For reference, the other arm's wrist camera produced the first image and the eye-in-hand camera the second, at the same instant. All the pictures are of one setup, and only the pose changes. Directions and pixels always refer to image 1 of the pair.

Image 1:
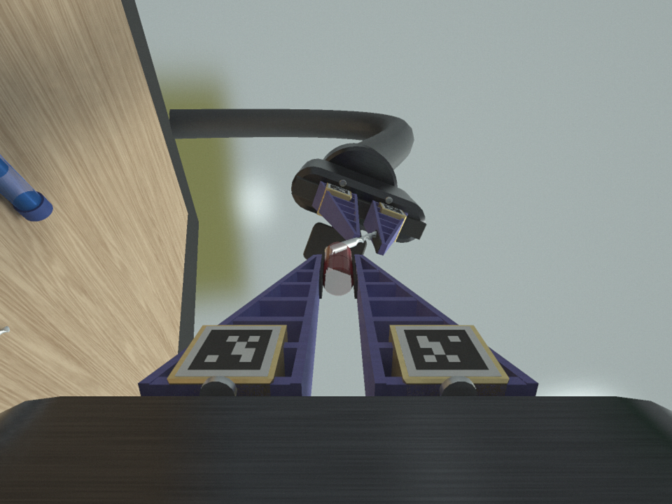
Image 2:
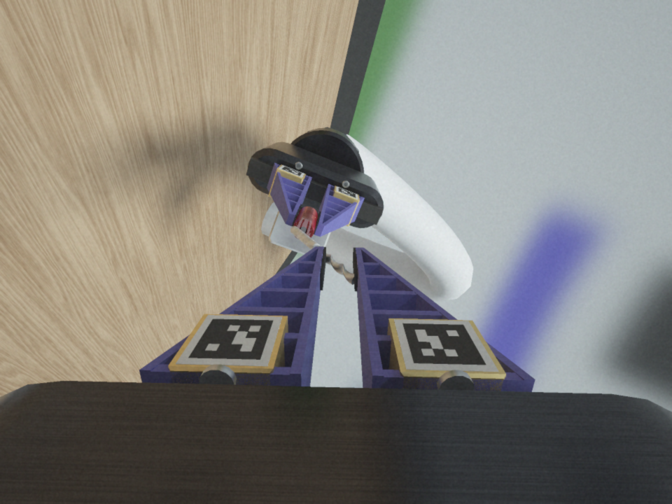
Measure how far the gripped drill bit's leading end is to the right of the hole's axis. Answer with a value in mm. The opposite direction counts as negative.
-3.9
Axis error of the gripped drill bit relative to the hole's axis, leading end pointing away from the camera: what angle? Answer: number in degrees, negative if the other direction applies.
-8
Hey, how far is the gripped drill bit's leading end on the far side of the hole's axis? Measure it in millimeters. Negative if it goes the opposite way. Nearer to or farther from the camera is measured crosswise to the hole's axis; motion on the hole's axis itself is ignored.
+0.7
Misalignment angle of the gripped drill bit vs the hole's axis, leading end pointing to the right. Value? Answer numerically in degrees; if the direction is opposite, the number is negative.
-26
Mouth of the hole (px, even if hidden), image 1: [338, 253]
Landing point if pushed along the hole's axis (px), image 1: [328, 255]
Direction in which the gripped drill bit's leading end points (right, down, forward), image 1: [-0.44, 0.17, -0.88]

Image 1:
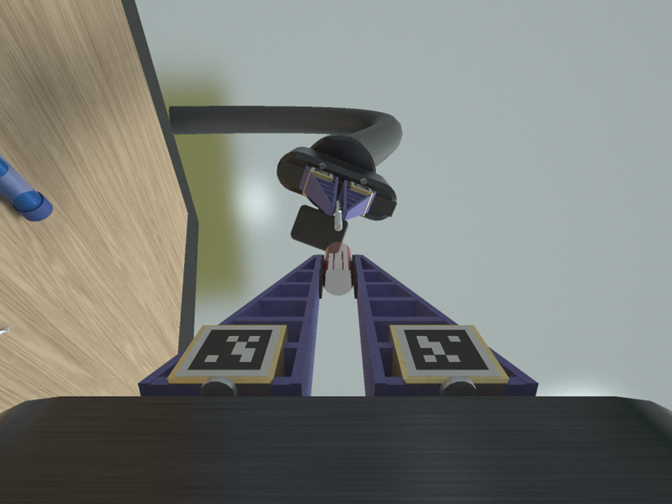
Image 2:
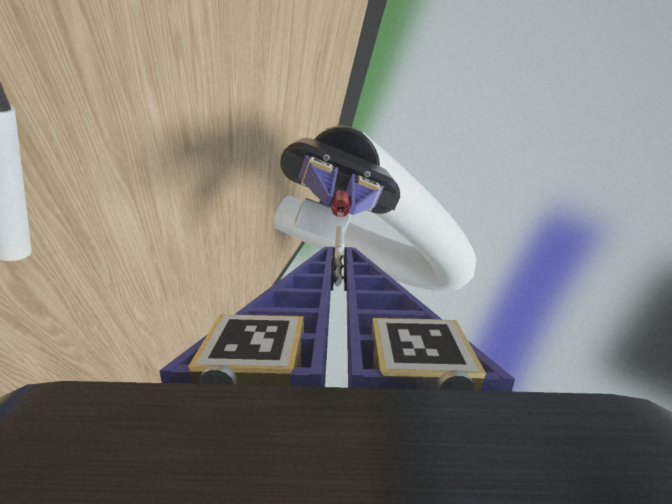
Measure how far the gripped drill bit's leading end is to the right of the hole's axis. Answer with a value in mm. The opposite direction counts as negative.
0.0
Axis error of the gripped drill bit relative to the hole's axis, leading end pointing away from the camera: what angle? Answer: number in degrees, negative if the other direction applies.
0
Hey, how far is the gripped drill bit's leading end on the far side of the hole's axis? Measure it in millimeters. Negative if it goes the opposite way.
0.0
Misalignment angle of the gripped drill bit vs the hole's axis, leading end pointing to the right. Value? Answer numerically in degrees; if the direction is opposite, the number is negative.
0
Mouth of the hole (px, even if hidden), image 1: [338, 253]
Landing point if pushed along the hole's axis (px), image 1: [338, 253]
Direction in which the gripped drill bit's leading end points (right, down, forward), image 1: [0.00, 0.35, -0.94]

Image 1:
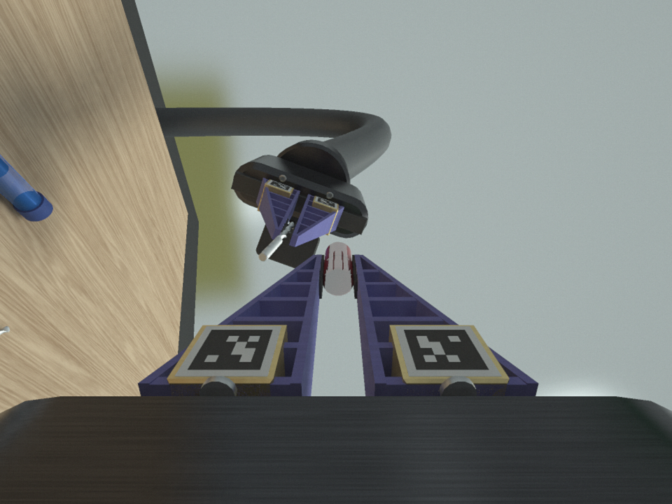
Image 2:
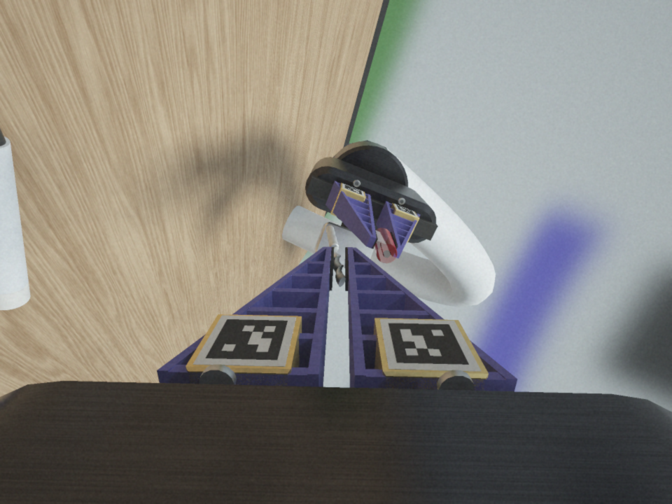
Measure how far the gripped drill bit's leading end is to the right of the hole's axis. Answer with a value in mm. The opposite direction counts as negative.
-27.9
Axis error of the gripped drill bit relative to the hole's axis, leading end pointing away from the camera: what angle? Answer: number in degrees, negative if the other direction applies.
0
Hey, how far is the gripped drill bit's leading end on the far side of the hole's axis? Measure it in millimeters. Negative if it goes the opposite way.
+11.3
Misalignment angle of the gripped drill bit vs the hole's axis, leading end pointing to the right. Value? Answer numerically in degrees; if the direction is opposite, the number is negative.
-6
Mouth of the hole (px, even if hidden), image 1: [338, 253]
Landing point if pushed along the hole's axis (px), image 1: [261, 260]
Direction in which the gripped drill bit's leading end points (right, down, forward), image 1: [-0.10, 0.31, -0.95]
